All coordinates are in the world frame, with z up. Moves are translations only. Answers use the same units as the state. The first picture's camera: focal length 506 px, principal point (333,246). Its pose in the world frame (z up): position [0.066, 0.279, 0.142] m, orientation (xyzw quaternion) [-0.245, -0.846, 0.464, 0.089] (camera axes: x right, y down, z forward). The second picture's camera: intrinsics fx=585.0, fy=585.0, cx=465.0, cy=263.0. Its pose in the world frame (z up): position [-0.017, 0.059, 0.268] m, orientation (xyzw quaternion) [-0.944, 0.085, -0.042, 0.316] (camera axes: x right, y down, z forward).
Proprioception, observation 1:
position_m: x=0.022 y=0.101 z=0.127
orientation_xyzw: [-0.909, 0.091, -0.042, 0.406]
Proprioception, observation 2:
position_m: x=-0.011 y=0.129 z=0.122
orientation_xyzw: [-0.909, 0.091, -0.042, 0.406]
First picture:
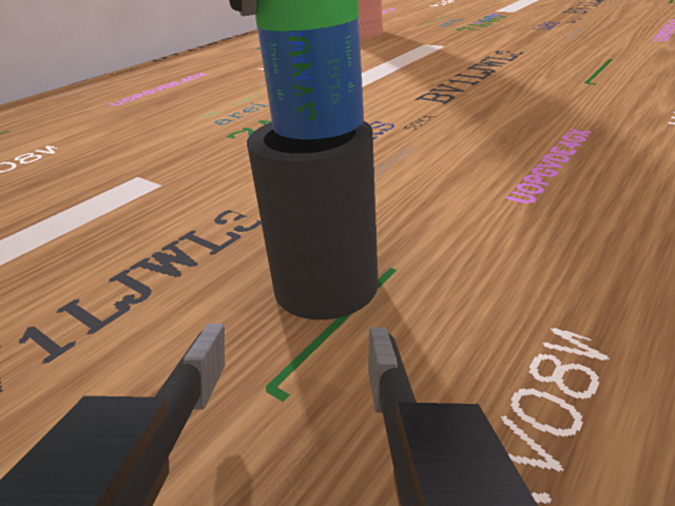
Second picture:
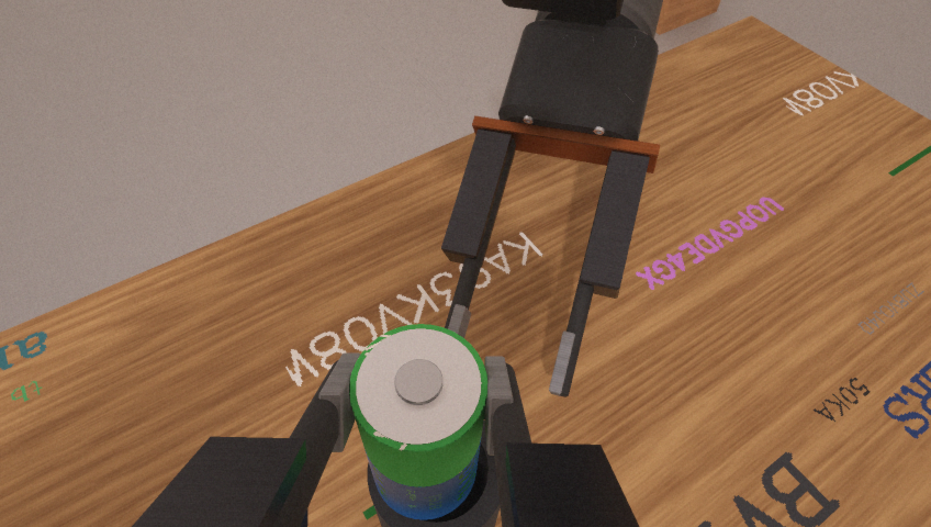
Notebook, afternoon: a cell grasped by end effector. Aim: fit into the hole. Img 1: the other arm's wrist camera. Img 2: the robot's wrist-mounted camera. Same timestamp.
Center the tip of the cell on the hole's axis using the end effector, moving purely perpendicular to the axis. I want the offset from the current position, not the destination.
x=0.004 y=0.000 z=0.000

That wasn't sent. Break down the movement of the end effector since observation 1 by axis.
x=-0.033 y=0.028 z=-0.005

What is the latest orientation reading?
[-0.909, 0.091, -0.042, 0.406]

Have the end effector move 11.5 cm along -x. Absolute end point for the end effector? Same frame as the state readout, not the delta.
x=-0.126 y=0.129 z=0.122
